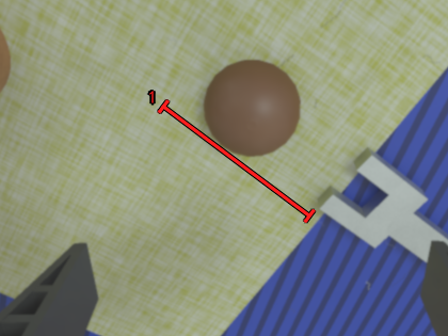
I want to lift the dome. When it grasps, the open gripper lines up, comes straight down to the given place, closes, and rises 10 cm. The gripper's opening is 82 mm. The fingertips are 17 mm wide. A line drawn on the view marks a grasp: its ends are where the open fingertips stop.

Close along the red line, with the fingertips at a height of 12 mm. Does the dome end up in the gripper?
No
